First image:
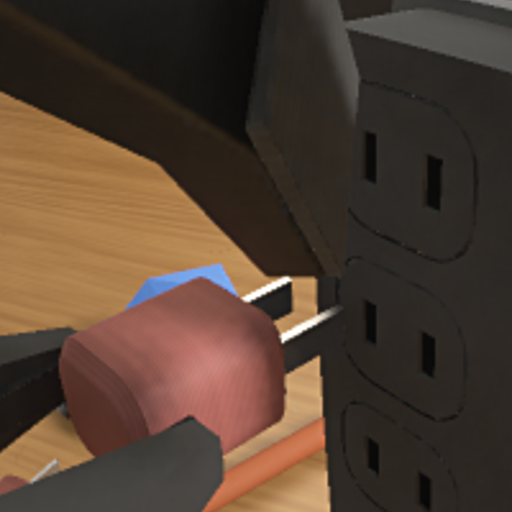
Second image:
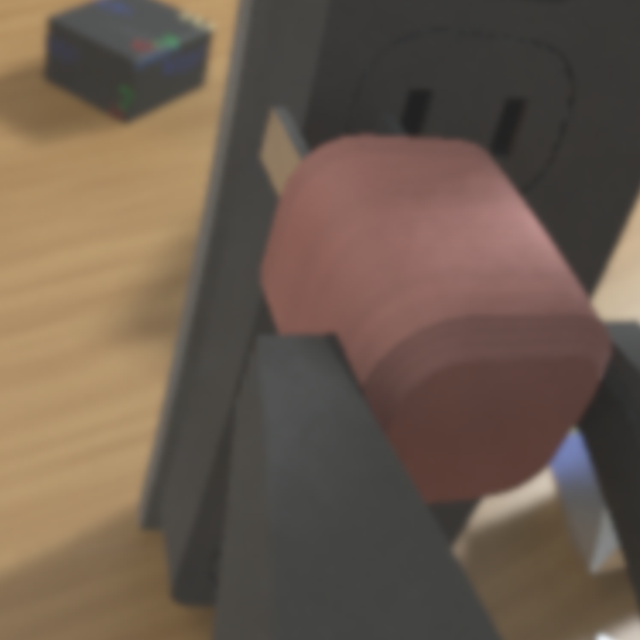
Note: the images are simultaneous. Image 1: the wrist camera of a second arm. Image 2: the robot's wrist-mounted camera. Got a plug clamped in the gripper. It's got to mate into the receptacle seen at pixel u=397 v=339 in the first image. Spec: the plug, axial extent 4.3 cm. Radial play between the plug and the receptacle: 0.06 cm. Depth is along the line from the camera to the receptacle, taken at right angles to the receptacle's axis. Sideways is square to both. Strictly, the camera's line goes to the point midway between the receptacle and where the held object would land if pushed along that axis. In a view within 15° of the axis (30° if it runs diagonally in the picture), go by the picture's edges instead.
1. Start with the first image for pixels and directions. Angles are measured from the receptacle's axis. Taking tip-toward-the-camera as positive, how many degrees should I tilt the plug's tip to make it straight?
3 degrees
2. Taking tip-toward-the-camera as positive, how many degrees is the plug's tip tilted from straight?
-3 degrees
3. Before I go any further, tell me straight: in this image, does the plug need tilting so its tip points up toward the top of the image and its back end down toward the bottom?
No
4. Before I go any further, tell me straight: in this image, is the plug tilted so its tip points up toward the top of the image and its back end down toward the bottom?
Yes
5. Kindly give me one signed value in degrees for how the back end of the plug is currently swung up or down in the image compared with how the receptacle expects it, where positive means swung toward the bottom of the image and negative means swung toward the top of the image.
+2°
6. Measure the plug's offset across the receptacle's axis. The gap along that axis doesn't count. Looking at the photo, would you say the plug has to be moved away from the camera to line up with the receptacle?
No
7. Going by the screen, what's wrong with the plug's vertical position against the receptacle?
It's high
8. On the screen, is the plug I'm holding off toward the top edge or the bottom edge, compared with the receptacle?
top
